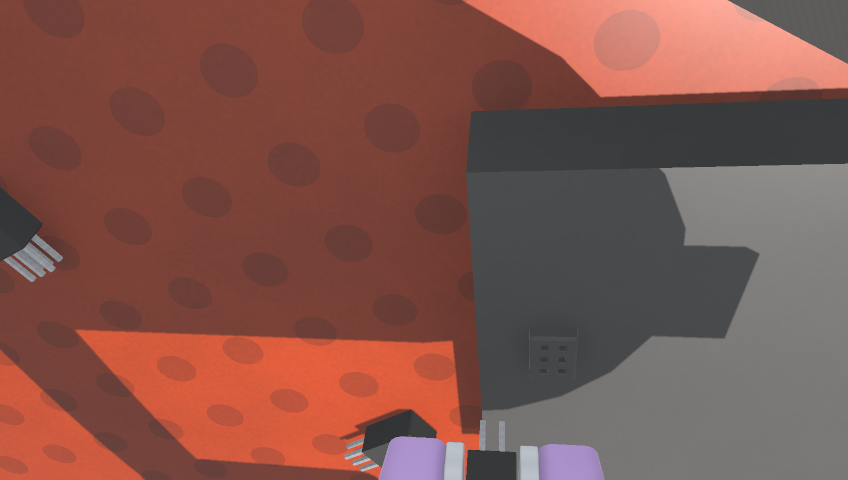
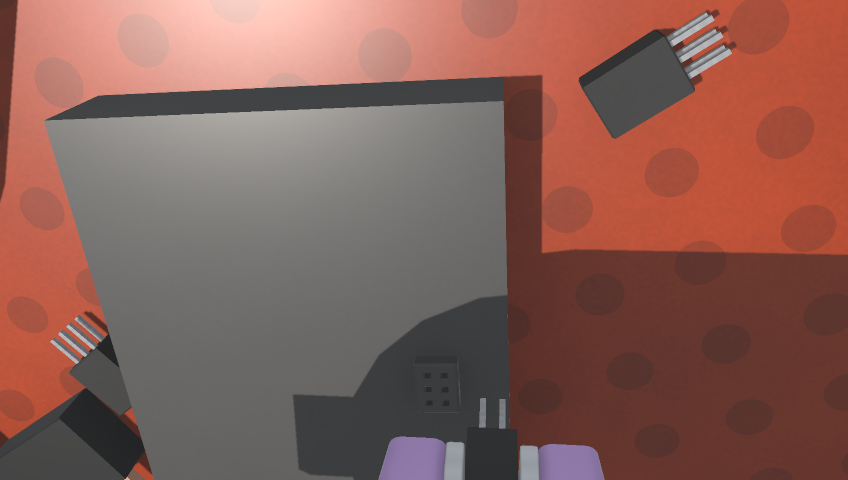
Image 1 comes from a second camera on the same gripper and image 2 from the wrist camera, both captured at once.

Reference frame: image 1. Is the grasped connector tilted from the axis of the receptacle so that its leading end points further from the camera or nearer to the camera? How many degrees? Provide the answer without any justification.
8° further
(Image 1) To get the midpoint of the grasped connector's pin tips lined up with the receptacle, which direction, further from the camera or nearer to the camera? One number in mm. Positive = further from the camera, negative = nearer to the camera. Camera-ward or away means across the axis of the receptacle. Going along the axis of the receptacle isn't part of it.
-3.8
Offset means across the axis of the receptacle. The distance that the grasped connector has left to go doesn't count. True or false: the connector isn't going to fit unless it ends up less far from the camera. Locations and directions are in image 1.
True
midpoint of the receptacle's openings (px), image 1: (553, 360)
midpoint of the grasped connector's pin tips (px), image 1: (492, 435)
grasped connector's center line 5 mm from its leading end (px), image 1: (491, 465)
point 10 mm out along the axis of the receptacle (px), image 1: (556, 419)
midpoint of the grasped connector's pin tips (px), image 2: (492, 414)
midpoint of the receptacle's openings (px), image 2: (436, 390)
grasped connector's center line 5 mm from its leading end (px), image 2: (492, 443)
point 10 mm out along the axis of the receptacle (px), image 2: (430, 435)
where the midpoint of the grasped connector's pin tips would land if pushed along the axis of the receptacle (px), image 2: (493, 369)
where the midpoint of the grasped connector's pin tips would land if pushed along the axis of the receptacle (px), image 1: (493, 376)
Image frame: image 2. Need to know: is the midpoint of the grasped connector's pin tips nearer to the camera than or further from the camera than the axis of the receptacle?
nearer
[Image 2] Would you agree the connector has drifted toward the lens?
Yes
